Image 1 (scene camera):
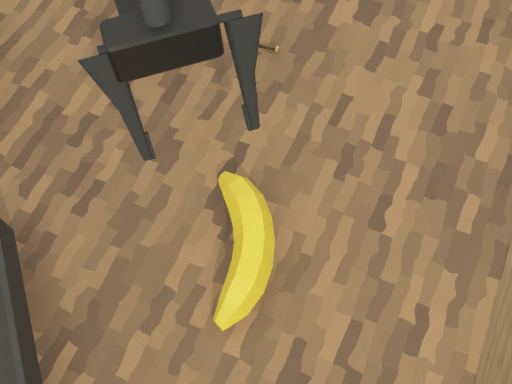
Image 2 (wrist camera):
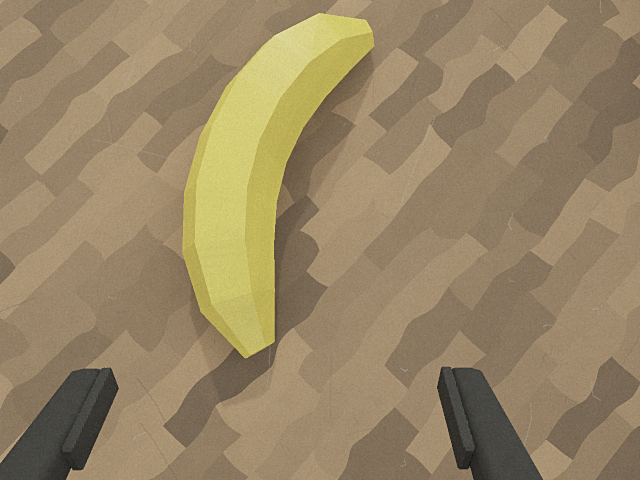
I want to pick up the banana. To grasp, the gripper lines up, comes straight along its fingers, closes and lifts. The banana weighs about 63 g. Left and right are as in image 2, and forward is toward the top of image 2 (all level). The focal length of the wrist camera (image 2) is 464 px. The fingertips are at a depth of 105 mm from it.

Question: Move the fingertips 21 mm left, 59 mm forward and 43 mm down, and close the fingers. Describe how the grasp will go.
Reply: It's held firmly, and lifts cleanly.

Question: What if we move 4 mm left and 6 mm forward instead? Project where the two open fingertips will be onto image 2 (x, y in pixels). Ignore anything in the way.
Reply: (101, 351) and (420, 350)

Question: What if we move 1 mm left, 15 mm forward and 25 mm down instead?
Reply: (153, 313) and (409, 312)

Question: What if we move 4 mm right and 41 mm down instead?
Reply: (184, 365) and (417, 364)

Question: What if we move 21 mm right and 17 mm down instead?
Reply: (224, 371) and (502, 370)

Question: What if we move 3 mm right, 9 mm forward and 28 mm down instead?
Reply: (172, 334) and (424, 333)
